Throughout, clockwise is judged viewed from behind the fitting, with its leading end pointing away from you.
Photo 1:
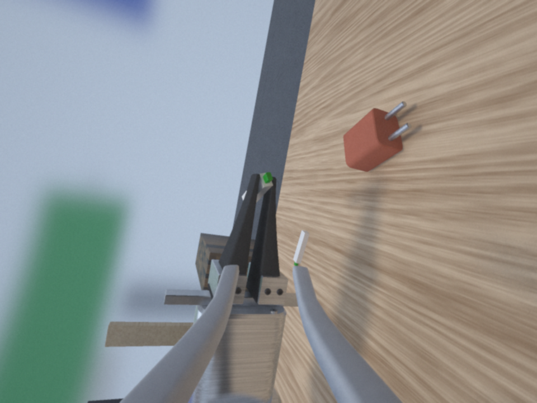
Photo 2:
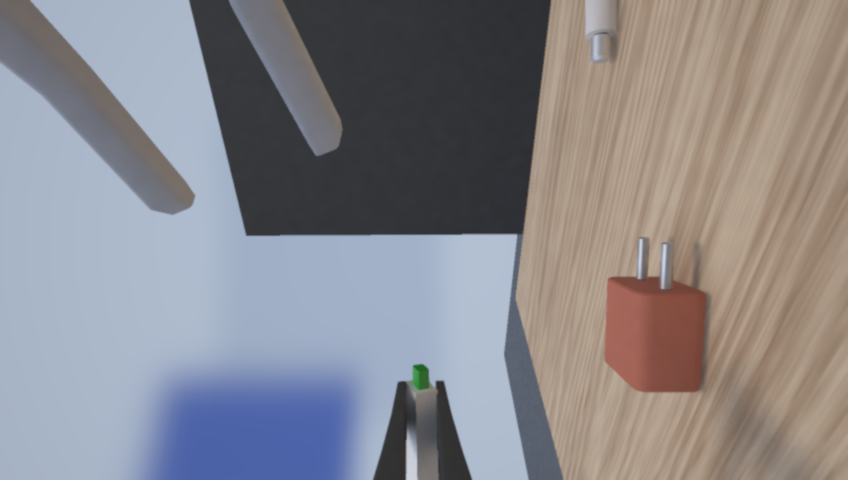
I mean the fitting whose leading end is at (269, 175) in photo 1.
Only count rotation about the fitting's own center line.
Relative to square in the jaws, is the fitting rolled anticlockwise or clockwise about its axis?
Clockwise

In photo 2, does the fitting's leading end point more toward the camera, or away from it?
Toward
